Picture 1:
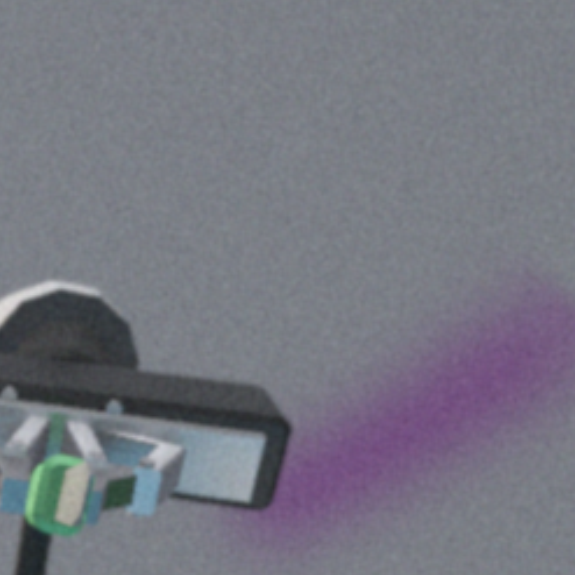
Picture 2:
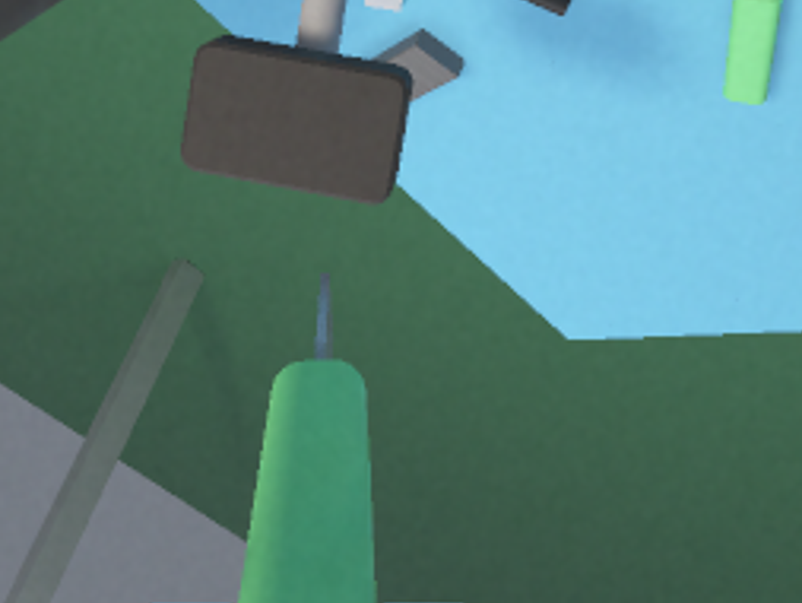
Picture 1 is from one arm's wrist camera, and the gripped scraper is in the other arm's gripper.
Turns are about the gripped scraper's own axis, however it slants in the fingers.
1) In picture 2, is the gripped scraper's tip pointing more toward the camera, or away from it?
away
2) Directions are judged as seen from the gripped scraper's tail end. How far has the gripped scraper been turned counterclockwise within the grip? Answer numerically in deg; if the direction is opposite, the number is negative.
4
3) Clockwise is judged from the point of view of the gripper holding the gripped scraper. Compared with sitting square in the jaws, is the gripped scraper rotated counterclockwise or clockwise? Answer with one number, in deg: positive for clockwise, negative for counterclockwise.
-4
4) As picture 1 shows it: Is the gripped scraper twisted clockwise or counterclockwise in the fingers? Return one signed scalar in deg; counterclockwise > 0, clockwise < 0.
-4
